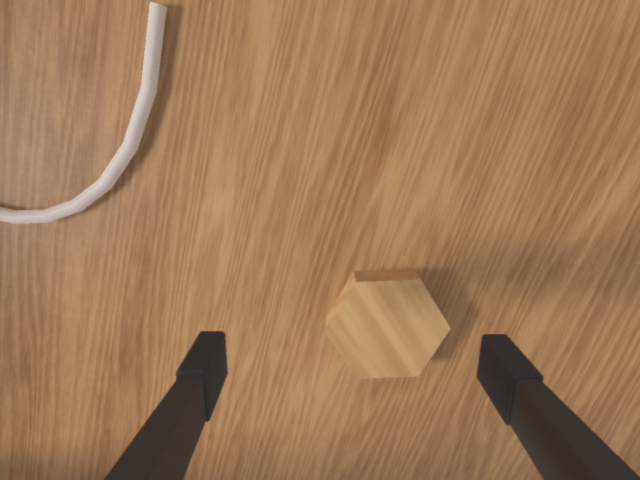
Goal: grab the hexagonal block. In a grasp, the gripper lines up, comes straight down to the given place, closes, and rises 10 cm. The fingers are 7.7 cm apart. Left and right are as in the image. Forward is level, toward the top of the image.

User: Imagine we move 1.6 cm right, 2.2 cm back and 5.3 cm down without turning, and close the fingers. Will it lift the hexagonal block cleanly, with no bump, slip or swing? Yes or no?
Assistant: Yes

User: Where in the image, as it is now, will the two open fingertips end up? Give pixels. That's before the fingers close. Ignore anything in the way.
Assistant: [293, 329] and [463, 331]
